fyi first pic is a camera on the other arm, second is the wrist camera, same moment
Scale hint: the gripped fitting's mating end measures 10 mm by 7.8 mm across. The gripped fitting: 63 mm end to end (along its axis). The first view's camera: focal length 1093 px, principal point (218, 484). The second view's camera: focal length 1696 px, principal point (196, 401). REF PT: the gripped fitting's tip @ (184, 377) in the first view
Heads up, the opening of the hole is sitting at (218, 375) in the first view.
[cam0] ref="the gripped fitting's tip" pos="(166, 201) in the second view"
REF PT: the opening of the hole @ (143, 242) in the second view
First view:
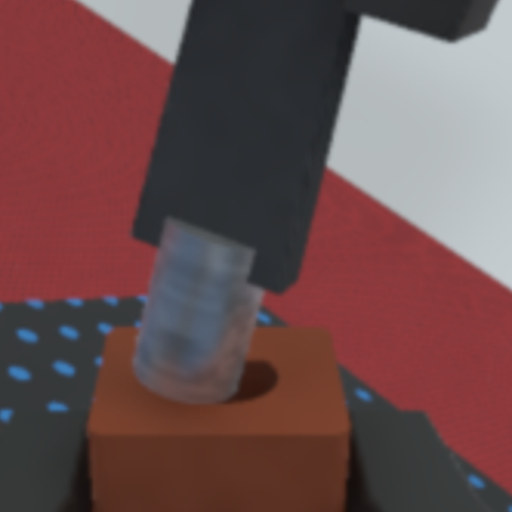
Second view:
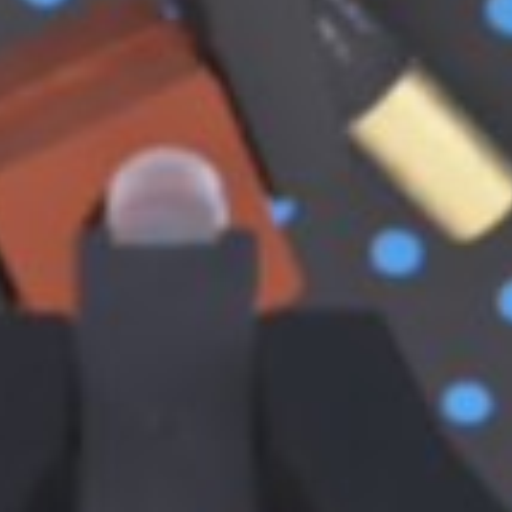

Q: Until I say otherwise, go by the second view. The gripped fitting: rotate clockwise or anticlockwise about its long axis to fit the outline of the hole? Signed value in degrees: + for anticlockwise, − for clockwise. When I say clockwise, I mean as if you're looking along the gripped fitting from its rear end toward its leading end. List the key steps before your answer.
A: Across its leading end, its midline runs from (111, 202) to (220, 201)
Matched to the hole, that would run from (116, 221) to (216, 181)
So it's rolled about 22° clockwise
Answer: 22
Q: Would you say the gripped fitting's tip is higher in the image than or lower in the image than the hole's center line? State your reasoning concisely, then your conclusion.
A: Leading end at (166, 201), hole at (143, 242)
Gap along the axis ≈ 1.2 mm
Pushed straight in, it lands at (162, 197)
Its miss has a component of 43.1 px toward the top of the picture
Scale that way ≈ 10.87 px/mm
Offset = 43.1 / 10.87 = 4.0 mm
Answer: Higher
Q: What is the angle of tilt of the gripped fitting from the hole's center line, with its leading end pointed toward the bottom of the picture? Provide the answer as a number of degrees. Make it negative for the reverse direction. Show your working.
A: Leading end at (166, 201)
30 mm back along its center line: (166, 363)
If it were straight, that would be at (260, 328)
The difference has a component of 30.0 px toward the bottom of the picture
At about 12.95 px/mm, that's 30.0 / 12.95 = 2.3 mm
Its rear end leans asin(2.3 / 30) = 4° that way, so its leading end points toward the top of the picture
Answer: -4
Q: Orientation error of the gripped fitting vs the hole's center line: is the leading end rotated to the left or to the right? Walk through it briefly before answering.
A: Leading end at (166, 201)
30 mm back along its center line: (166, 363)
If it were straight, that would be at (260, 328)
The difference has a component of 91.3 px to the left
At about 13.67 px/mm, that's 91.3 / 13.67 = 6.7 mm
Its rear end leans asin(6.7 / 30) = 13° that way, so its leading end points to the right
Answer: Right
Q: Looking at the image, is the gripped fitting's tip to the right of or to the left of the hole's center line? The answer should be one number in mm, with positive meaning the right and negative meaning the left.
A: 1.8
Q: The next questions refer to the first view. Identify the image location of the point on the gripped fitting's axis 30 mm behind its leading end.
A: (267, 46)
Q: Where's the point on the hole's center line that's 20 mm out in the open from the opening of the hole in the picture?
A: (218, 166)
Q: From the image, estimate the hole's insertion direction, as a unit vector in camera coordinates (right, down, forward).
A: [0.00, 0.85, 0.53]
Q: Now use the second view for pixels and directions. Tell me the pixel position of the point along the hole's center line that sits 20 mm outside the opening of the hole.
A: (197, 325)
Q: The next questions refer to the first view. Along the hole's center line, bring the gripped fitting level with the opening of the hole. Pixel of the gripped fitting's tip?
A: (184, 389)
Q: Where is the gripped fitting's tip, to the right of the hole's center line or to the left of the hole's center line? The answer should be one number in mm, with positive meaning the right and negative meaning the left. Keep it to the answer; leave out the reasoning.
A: -3.3
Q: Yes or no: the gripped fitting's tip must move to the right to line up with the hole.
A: Yes
